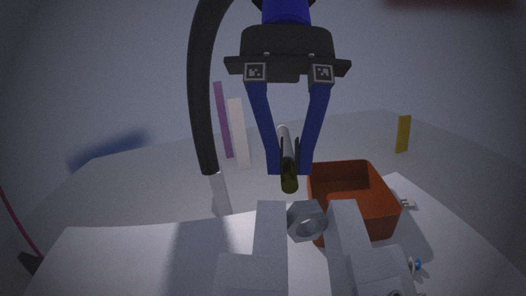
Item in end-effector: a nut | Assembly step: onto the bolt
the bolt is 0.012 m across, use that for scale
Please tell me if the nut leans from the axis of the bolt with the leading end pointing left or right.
Left
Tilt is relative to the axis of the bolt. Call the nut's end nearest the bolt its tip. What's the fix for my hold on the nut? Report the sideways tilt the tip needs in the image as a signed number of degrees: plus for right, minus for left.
9°
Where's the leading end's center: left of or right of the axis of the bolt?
Right
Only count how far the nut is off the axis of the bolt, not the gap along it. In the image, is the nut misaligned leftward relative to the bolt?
No
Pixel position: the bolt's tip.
(290, 187)
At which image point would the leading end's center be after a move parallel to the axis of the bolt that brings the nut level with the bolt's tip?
(297, 181)
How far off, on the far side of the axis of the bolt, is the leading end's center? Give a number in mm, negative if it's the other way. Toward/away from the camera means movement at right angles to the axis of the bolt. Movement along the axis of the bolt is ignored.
-3.8
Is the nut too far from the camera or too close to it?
Too close to the camera, by 3.8 mm.
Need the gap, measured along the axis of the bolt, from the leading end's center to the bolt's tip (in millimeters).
32.6
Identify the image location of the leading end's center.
(303, 214)
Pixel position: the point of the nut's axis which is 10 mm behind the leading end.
(308, 228)
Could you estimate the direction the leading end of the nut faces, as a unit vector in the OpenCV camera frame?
[-0.11, -0.38, 0.92]
